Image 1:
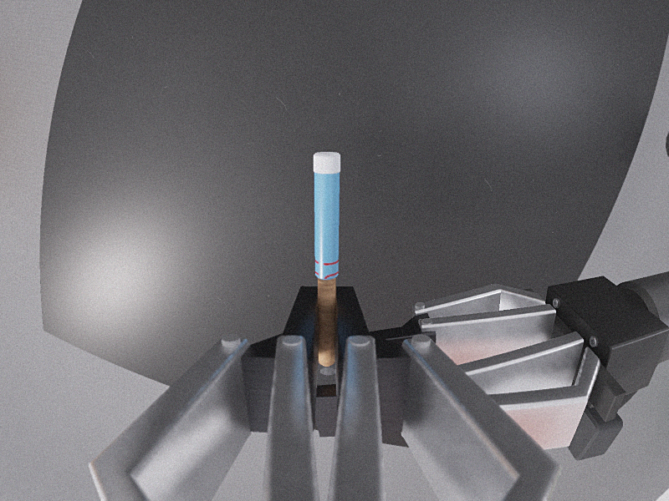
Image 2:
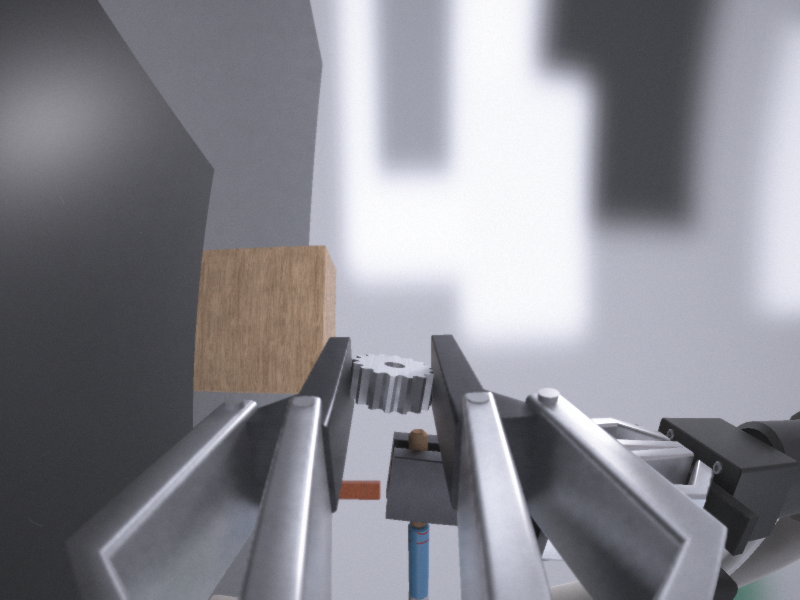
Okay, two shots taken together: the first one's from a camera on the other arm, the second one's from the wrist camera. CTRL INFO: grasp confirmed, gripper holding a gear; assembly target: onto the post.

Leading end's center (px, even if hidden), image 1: (327, 371)
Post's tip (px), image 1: (326, 363)
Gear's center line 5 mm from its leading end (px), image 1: (327, 381)
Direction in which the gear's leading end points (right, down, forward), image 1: [0.02, -0.98, -0.20]
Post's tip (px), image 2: (418, 430)
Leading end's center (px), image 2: (389, 398)
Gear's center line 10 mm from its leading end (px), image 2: (394, 368)
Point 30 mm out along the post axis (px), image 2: (417, 339)
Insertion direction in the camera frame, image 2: [0.02, 0.99, 0.11]
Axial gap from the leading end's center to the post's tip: 11.3 mm
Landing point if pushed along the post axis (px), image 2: (390, 432)
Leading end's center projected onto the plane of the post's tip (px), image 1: (327, 349)
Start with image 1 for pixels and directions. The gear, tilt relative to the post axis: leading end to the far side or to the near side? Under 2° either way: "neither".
Far side
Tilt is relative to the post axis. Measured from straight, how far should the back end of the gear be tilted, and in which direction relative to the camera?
10°, away from the camera
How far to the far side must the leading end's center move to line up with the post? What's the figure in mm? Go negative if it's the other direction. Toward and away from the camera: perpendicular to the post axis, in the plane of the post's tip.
-8.8
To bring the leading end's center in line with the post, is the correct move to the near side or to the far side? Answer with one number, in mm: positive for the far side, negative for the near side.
-8.8
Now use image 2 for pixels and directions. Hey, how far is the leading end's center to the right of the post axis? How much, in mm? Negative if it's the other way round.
-8.8
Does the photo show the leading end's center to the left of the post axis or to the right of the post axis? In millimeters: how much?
Left, 8.8 mm
